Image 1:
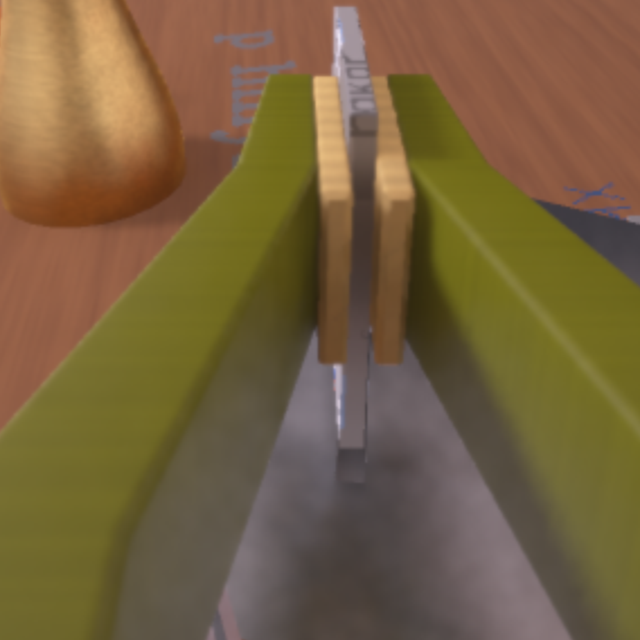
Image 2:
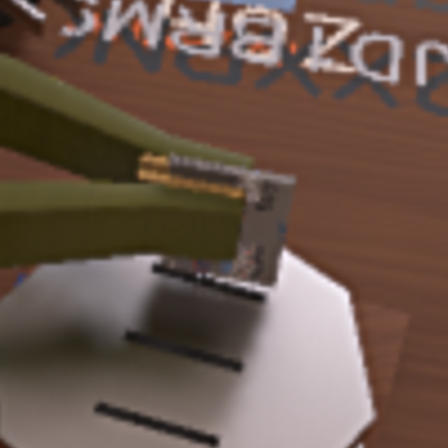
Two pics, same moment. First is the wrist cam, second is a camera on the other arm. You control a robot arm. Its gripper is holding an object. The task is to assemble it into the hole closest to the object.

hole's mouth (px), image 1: [354, 385]
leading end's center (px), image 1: [343, 358]
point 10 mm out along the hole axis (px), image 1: [358, 300]
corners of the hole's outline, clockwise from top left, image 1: [346, 308], [370, 309], [364, 482], [334, 480]
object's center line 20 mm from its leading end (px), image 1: [349, 178]
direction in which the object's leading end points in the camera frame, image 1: [0.00, 0.91, 0.43]
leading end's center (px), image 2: [217, 274]
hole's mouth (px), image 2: [208, 282]
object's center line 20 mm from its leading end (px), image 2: [226, 210]
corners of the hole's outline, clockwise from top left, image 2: [153, 262], [268, 293], [265, 303], [149, 271]
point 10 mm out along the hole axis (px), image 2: [212, 252]
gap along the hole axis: 2.0 mm
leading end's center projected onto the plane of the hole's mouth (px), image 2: [216, 280]
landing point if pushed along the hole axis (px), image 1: [343, 374]

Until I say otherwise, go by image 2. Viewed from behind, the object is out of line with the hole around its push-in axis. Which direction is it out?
Counterclockwise

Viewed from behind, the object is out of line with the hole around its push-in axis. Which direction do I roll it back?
Clockwise

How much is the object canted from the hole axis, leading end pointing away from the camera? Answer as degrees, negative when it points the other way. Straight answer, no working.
0

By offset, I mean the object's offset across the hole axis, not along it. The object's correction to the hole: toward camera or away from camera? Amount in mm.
Toward camera, 0.9 mm.

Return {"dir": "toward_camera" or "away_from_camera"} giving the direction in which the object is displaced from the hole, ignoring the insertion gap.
{"dir": "away_from_camera"}
